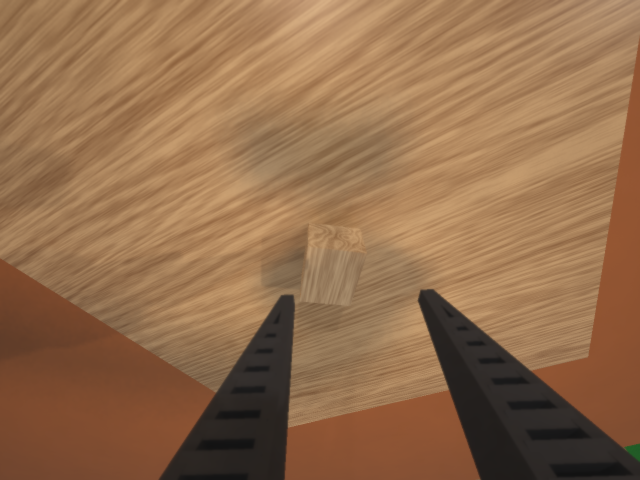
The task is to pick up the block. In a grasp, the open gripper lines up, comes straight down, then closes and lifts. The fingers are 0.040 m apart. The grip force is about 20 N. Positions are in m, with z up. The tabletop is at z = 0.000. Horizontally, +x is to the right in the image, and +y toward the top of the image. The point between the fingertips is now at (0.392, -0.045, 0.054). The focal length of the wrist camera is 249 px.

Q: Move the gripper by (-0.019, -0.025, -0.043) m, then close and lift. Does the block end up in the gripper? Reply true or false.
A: false
